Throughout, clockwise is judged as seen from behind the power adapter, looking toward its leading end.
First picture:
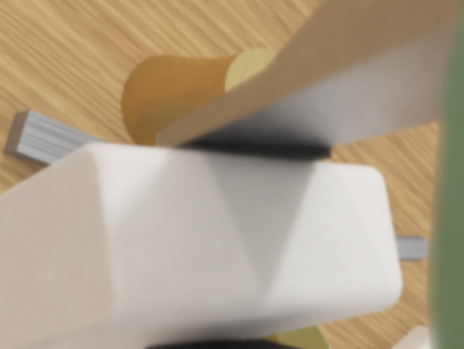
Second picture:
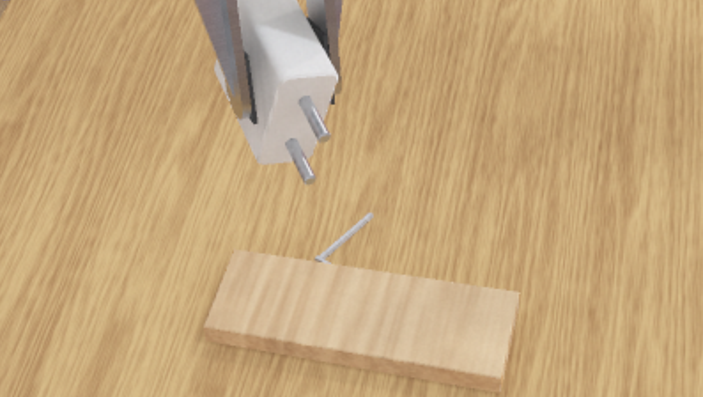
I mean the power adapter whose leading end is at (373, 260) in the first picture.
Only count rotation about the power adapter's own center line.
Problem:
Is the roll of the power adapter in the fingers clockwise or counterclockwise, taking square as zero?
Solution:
Counterclockwise

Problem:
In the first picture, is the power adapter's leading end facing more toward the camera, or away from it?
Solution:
Away
